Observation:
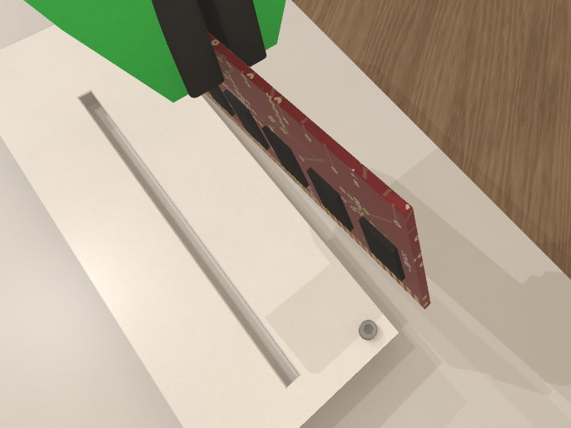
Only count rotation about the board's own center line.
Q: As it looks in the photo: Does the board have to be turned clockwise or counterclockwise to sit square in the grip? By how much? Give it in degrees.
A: Clockwise, 1°
